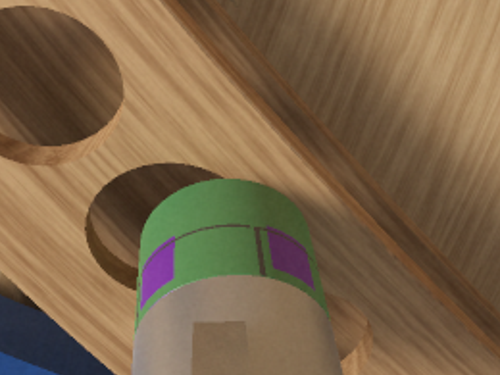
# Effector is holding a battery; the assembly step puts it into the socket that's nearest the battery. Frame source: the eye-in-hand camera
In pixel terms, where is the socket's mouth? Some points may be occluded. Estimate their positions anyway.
(171, 233)
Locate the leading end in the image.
(225, 246)
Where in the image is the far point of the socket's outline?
(171, 298)
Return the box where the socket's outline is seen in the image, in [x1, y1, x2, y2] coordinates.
[85, 162, 257, 298]
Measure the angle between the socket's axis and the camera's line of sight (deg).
34 degrees
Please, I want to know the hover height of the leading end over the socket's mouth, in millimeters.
1 mm
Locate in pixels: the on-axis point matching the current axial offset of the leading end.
(171, 238)
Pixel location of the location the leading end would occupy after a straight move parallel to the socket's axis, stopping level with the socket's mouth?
(225, 241)
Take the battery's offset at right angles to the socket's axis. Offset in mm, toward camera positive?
-2 mm
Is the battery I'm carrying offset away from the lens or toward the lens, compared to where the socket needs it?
It's offset away from the lens.
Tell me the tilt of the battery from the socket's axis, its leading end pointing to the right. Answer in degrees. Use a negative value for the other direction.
-1
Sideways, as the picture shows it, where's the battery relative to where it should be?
Too far right
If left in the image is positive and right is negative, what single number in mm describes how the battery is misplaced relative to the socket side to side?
-8 mm
